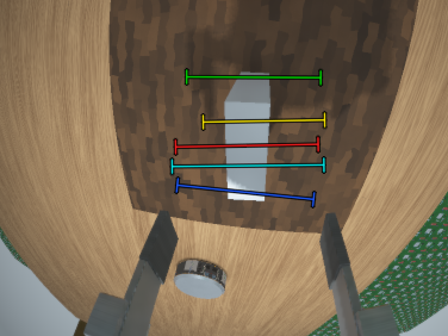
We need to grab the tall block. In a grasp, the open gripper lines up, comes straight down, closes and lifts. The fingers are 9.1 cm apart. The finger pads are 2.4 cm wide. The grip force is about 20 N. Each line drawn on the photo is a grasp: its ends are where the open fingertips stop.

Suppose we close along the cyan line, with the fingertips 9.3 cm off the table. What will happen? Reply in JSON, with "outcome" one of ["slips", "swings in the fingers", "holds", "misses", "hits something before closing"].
{"outcome": "misses"}
